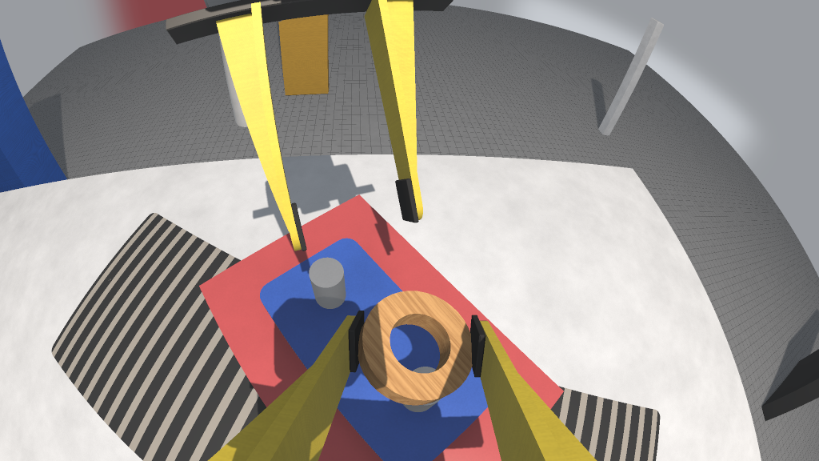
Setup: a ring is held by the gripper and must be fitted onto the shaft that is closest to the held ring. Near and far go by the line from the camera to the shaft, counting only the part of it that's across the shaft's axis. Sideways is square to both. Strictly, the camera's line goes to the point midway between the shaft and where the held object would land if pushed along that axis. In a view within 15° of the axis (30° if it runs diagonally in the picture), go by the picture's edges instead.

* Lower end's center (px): [412, 351]
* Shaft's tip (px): [425, 385]
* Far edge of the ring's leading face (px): [435, 312]
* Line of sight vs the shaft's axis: 15°
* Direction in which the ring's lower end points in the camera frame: [-0.31, 0.61, 0.73]
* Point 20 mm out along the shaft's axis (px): [435, 374]
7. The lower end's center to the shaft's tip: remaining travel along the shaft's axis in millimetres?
Can't tell exactly from nearly end-on: about 8 to 23 mm. A side view would help.
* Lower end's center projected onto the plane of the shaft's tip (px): [406, 365]
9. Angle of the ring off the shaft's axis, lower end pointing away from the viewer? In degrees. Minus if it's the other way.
-7
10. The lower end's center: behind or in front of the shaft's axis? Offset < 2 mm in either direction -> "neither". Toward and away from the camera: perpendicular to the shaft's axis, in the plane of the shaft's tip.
Behind
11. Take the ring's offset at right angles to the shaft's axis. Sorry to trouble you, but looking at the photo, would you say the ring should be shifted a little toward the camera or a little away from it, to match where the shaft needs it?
toward
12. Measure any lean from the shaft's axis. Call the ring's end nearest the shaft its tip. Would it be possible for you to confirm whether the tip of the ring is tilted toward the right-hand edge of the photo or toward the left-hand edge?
It is tilted toward the left-hand edge.
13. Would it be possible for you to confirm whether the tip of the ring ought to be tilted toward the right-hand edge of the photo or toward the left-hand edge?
It ought to be tilted toward the right-hand edge.
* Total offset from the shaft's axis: 12 mm
